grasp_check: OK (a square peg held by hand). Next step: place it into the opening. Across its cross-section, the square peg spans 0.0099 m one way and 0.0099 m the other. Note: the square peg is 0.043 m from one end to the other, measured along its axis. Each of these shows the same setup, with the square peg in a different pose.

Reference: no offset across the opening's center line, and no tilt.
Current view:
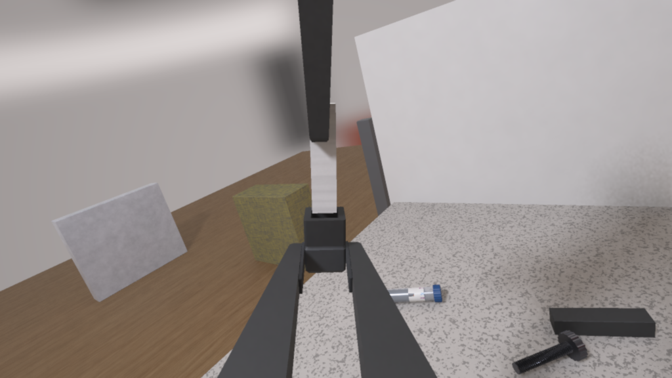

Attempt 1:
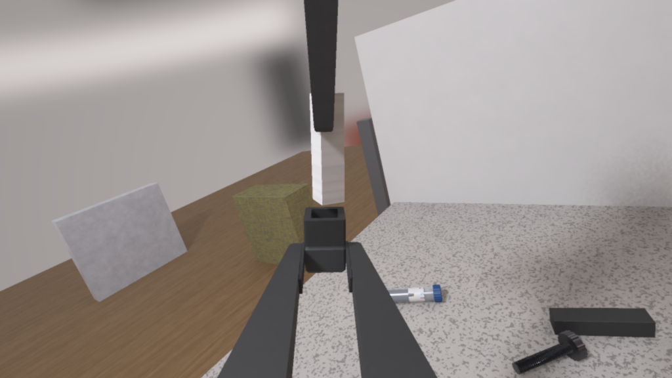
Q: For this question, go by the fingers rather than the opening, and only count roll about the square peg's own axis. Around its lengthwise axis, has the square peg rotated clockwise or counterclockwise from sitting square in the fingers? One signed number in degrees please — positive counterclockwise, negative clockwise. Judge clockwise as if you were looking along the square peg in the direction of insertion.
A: 24
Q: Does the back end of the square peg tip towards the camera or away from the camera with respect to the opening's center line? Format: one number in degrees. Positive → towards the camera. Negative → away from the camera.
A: 0
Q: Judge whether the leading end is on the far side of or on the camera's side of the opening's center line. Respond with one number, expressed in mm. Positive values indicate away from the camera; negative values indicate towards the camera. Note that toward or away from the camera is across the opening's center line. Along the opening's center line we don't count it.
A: 0.0
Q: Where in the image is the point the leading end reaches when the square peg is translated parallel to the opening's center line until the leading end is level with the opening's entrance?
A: (328, 213)

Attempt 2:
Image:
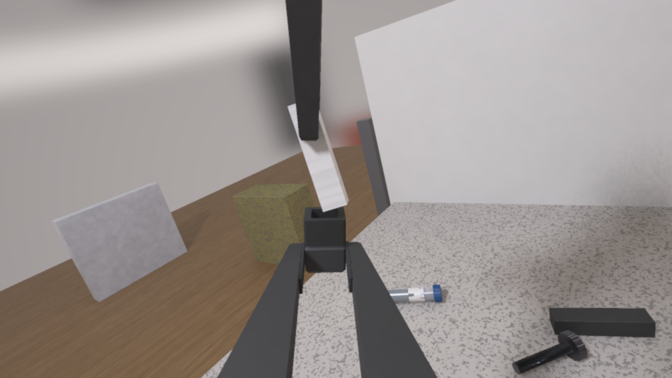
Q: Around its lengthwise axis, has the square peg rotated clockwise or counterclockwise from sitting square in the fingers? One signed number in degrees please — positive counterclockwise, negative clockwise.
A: -6
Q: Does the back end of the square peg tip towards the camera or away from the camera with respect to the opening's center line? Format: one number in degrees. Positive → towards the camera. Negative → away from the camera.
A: -9
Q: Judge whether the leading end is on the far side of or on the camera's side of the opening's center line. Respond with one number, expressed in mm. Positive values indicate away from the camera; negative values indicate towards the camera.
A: -3.7
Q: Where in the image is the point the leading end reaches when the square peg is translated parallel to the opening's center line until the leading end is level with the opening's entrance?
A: (336, 216)

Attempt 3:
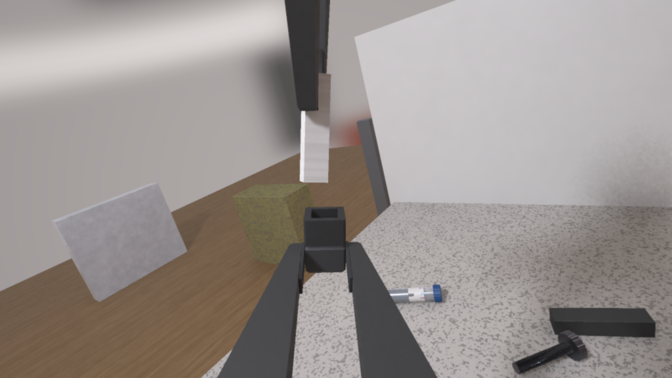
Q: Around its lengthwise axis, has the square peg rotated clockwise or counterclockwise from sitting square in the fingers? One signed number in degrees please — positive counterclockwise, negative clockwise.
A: 20
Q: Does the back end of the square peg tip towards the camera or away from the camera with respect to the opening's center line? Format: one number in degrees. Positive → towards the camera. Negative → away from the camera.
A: -11
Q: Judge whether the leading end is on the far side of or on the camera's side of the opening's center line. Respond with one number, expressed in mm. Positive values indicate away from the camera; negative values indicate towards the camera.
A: 1.9
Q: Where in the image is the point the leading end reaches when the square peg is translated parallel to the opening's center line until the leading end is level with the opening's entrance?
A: (314, 212)

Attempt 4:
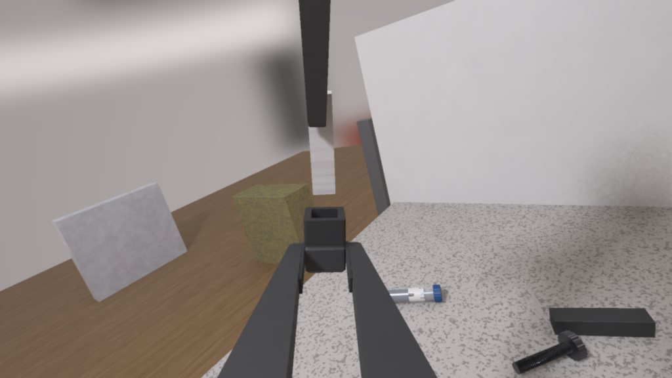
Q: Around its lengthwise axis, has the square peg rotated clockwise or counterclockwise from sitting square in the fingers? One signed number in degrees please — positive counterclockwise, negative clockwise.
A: 0
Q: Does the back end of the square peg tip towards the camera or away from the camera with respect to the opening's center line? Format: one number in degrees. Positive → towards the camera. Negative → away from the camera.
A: 8
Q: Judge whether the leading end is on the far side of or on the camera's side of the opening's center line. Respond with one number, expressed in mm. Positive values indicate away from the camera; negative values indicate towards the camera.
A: 13.5
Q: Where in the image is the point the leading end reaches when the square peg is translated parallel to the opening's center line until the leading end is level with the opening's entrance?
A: (324, 203)

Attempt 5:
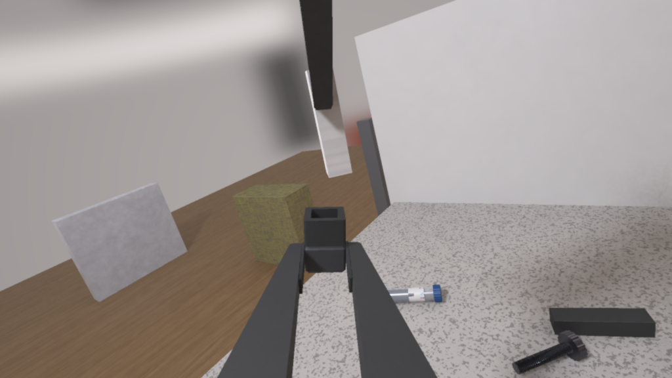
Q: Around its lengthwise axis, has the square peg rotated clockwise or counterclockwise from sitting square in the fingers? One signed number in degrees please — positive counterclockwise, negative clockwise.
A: 4
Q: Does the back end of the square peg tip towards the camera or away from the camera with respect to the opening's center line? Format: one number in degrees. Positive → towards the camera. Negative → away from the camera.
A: 3
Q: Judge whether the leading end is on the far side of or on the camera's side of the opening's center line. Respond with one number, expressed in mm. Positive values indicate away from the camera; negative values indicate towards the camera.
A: 7.8
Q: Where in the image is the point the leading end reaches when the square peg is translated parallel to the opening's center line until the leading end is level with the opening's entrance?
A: (339, 207)

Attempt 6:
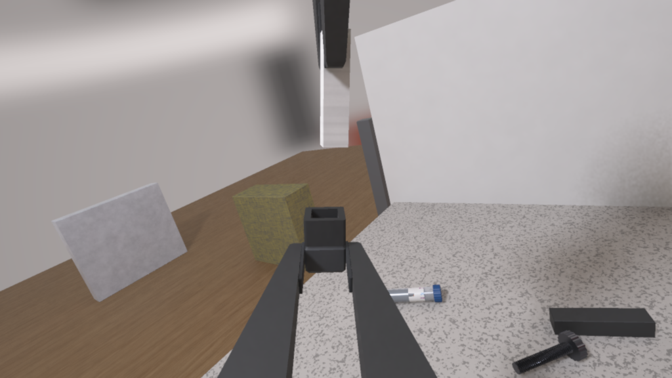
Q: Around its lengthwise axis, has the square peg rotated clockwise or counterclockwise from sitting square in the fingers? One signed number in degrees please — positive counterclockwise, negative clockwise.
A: -1
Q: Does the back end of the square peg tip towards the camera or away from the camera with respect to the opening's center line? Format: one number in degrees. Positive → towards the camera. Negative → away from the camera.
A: -2
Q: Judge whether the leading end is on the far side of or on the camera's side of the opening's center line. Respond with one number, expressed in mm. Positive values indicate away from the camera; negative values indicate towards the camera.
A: 2.3
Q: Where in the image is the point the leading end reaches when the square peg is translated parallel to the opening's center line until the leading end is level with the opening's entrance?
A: (334, 211)

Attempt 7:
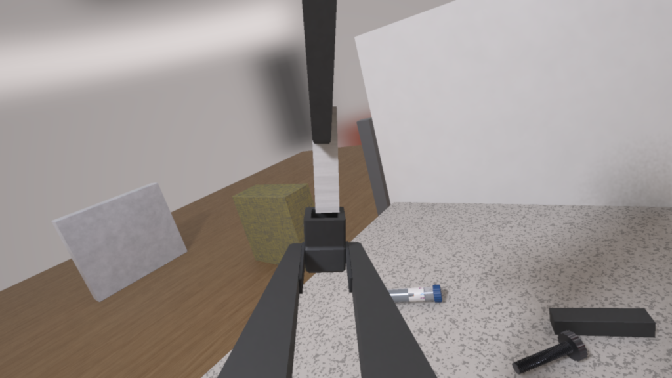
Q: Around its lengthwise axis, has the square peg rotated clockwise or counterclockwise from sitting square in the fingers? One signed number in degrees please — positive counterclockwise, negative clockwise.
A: -1
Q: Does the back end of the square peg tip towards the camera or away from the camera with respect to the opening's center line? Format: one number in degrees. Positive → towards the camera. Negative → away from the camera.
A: -1
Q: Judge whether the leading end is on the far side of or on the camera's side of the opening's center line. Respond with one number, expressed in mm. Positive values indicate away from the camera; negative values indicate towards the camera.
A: 3.7
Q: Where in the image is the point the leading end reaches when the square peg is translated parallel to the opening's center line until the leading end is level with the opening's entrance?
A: (327, 210)
